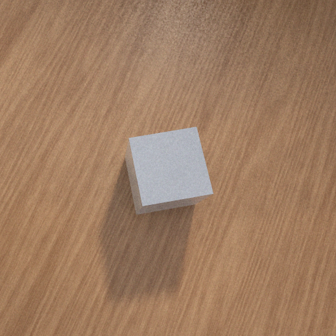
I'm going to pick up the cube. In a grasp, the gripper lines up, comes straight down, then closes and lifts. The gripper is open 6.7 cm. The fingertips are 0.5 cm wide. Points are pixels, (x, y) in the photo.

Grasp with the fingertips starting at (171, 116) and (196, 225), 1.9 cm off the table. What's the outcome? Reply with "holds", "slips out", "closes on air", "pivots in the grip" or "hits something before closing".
holds
